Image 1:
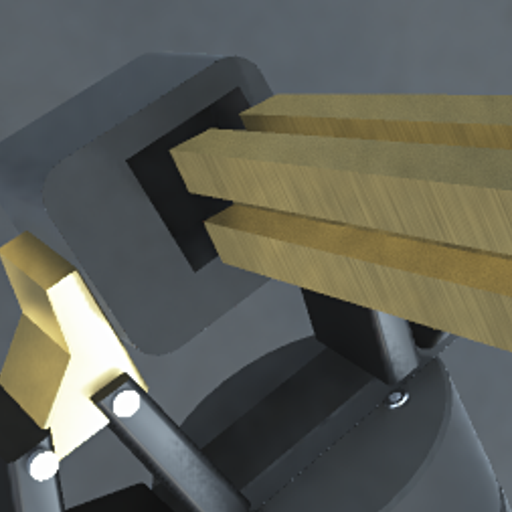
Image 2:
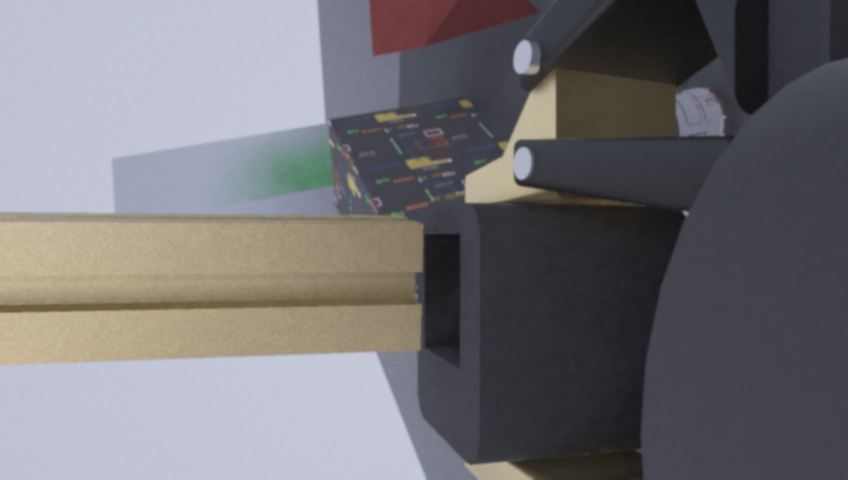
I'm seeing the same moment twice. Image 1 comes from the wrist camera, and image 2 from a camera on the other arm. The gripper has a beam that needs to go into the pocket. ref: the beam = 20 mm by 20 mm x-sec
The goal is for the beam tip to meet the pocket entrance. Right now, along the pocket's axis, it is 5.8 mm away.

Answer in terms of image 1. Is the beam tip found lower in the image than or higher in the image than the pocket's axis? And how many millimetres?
higher, 1.6 mm
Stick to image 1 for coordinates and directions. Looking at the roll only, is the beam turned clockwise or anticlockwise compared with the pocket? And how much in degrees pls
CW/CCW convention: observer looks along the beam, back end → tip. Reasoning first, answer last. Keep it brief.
Across its tip, its midline runs from (225, 121) to (276, 231)
Matched to the pocket, that would run from (219, 124) to (281, 228)
So it's rolled about 6° clockwise
Answer: clockwise, 6°
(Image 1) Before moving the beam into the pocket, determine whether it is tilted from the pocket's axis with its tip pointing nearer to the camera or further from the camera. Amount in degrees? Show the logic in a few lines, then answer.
If it were straight, the beam would be seen about 25° from end-on
It's seen about 22° from end-on
Its back end leans 25 - 22 = 3° nearer to the camera, so its tip points further from the camera
Answer: further, 3°
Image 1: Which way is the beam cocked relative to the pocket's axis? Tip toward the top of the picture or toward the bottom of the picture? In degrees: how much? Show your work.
Tip at (250, 177)
50 mm back along its center line: (400, 199)
If it were straight, that would be at (410, 216)
The difference has a component of 14.3 px toward the top of the picture
At about 7.88 px/mm, that's 14.3 / 7.88 = 1.8 mm
Its back end leans asin(1.8 / 50) = 2° that way, so its tip points toward the bottom of the picture
Answer: down, 2°
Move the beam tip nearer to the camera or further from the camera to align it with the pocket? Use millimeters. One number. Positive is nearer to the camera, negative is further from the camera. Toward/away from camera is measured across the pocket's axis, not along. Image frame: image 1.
+3.0
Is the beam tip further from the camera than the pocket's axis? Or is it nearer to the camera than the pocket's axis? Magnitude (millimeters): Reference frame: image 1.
further, 3.0 mm
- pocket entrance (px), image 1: (217, 178)
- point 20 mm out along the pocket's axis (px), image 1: (269, 192)
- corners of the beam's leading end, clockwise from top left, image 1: (169, 150), (278, 93), (327, 202), (222, 262)
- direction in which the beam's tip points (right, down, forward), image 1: [-0.55, 0.01, 0.84]
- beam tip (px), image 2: (410, 277)
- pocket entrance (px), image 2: (440, 295)
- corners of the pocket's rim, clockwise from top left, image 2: (424, 233), (460, 232), (460, 369), (424, 347)
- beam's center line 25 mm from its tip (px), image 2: (260, 279)
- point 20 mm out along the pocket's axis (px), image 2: (326, 297)
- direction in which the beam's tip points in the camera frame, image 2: [0.98, 0.00, 0.21]
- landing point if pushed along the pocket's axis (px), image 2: (442, 277)
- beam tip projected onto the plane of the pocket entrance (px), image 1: (236, 173)
